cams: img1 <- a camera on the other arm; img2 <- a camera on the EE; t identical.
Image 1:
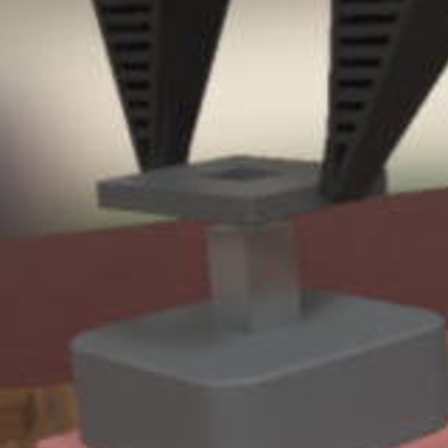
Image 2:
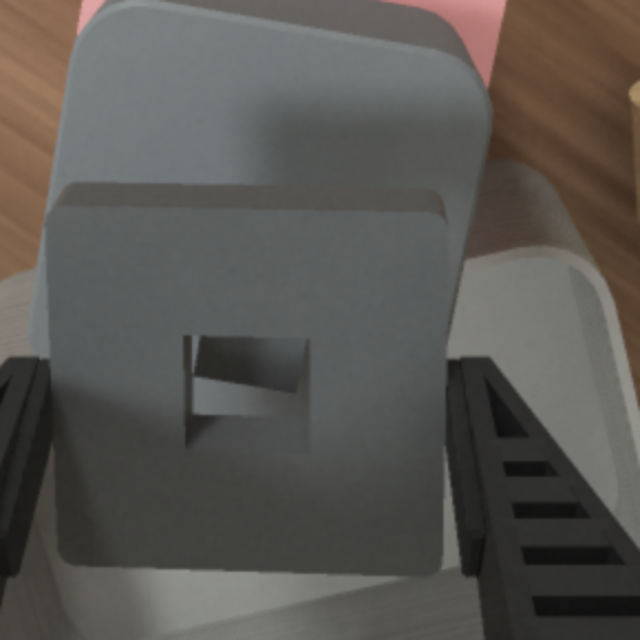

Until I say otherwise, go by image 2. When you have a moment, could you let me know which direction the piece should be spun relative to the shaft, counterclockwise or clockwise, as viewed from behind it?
Clockwise
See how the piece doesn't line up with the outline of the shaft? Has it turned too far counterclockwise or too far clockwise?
counterclockwise
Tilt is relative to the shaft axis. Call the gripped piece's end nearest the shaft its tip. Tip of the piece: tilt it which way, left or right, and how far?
2° to the left
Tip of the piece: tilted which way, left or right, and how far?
2° to the right
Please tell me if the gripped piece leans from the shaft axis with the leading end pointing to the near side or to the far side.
near side
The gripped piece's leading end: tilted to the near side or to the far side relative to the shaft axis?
near side
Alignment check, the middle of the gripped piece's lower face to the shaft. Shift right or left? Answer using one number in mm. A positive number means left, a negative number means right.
0
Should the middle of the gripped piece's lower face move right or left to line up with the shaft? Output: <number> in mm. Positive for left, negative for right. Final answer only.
0
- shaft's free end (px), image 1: [249, 225]
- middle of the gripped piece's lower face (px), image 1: [243, 200]
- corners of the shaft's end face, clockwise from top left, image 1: [206, 228], [255, 217], [293, 222], [243, 234]
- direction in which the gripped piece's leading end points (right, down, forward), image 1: [0.04, 0.99, 0.16]
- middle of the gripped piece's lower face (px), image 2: [251, 360]
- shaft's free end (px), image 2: [253, 336]
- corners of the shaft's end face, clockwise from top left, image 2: [210, 278], [314, 296], [296, 393], [192, 376]
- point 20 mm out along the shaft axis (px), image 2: [239, 480]
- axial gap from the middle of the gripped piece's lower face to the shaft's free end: 5 mm
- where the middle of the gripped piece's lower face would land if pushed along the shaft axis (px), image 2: [255, 330]
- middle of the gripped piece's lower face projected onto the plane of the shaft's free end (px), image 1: [246, 226]
